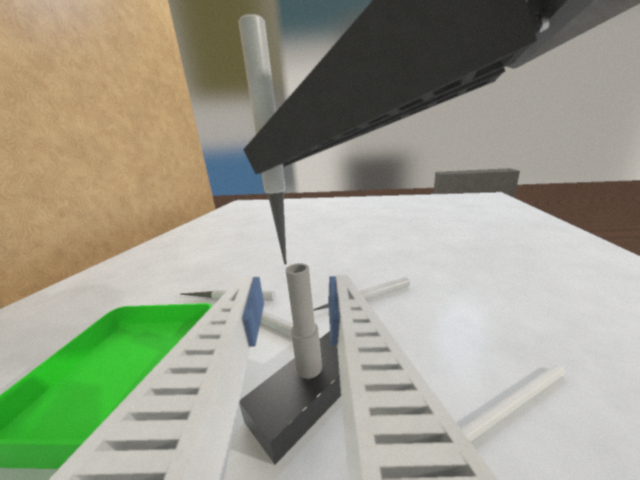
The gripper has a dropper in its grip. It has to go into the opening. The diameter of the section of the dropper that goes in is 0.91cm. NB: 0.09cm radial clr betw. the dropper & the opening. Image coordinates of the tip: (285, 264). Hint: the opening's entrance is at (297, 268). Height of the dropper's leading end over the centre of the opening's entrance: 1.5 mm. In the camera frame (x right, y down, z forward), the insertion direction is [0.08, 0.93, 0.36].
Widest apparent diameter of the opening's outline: 18 px
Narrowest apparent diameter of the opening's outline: 8 px
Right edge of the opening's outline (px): (306, 267)
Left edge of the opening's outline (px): (288, 269)
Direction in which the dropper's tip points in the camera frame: [0.08, 0.93, 0.36]
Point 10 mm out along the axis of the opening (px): (295, 253)
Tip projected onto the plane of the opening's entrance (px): (285, 266)

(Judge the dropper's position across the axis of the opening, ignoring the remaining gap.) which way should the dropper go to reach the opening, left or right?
right

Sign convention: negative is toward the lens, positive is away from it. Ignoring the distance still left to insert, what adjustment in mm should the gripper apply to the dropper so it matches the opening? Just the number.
-4.9

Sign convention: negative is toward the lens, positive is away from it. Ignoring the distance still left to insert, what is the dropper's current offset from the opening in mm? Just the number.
4.9
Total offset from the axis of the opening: 8.3 mm
